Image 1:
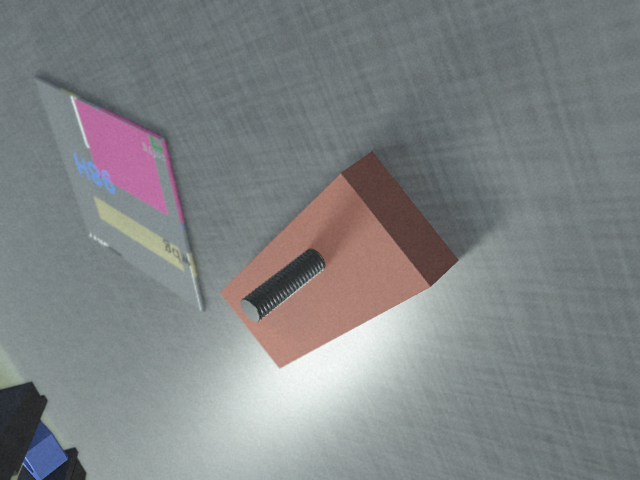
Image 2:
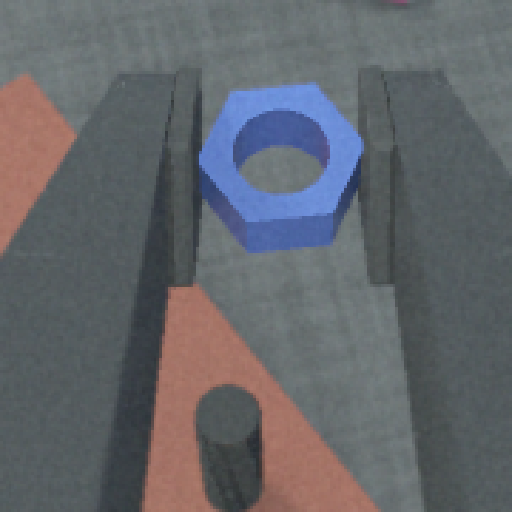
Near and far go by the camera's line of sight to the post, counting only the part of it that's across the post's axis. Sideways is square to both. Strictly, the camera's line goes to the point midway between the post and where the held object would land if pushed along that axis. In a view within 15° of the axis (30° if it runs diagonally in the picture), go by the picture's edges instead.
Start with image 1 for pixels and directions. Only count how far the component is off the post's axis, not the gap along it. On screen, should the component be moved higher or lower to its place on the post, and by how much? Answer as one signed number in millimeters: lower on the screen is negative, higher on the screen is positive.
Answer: -4.0 mm
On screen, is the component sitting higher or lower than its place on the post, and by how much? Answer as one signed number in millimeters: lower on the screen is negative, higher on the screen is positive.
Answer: +4.0 mm
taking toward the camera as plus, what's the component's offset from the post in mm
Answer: +2.8 mm
